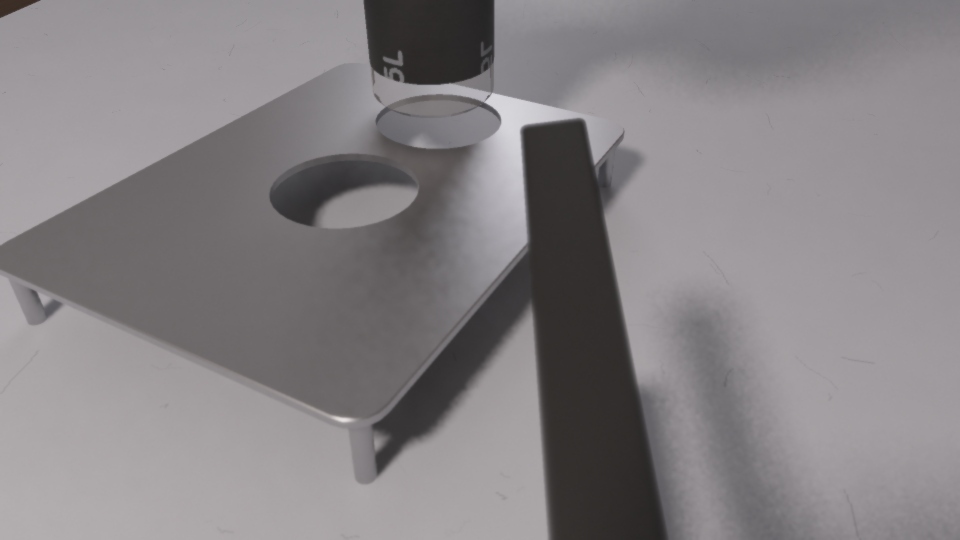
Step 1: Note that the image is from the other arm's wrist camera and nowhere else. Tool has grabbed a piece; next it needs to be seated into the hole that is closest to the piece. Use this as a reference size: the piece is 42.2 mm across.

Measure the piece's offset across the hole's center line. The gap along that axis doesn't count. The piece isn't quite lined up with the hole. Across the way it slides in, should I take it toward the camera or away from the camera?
toward
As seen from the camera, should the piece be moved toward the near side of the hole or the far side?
near
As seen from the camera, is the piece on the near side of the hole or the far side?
far
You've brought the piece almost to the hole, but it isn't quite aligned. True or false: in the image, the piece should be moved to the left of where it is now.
False
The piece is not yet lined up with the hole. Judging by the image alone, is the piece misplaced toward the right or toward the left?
Toward the left
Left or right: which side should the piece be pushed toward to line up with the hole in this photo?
right
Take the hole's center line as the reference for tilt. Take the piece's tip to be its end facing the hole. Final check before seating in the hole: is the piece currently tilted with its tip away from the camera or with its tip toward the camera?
It is tilted with its tip 3° away from the camera.
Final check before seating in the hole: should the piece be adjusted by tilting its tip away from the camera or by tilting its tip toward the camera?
It should be adjusted by tilting its tip 3° toward the camera.
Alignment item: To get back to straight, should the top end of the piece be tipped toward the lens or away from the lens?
The top end should be tipped 3° away from the lens.
